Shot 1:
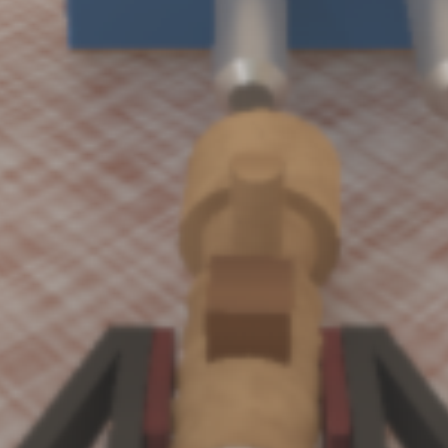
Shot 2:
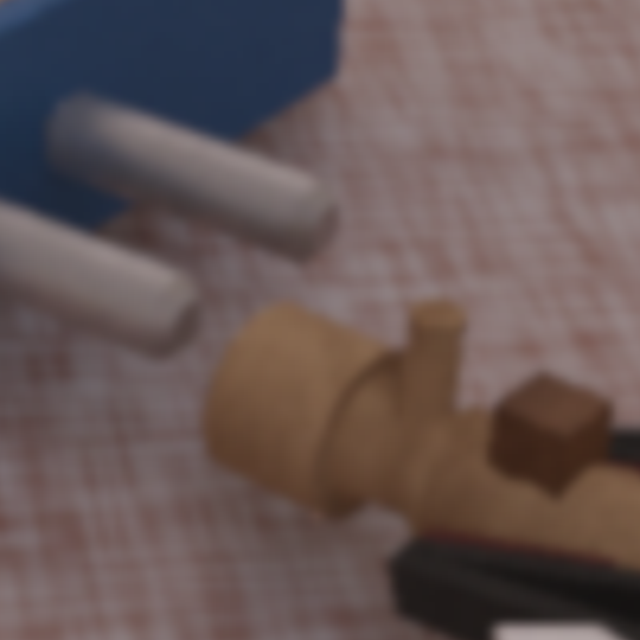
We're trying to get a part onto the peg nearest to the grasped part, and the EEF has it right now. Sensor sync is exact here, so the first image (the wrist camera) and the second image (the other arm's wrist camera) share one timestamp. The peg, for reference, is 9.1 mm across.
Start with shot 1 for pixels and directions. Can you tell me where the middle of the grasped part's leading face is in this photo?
(264, 170)

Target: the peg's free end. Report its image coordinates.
(250, 100)

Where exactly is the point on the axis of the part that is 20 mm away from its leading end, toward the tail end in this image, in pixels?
(255, 289)

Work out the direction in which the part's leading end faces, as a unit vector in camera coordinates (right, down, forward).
[0.05, -0.53, 0.85]

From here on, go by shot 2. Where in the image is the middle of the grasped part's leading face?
(256, 384)

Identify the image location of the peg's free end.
(187, 324)

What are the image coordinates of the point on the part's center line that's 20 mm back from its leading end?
(426, 463)

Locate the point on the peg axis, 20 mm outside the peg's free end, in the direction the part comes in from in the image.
(361, 395)

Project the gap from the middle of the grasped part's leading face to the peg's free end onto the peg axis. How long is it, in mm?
7.4 mm

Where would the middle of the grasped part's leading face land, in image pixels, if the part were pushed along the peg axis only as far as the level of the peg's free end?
(194, 359)

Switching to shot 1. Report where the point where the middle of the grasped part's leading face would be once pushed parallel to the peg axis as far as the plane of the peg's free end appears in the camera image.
(263, 132)

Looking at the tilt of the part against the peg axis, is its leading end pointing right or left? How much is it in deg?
right, 3°

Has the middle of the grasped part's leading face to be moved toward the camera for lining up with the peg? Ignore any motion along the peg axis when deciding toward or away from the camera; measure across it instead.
yes

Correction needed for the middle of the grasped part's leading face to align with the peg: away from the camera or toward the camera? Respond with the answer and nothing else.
toward

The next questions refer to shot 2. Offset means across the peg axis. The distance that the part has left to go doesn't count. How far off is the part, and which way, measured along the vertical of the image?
2.8 mm toward the bottom

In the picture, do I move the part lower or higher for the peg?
Move it higher in the picture.
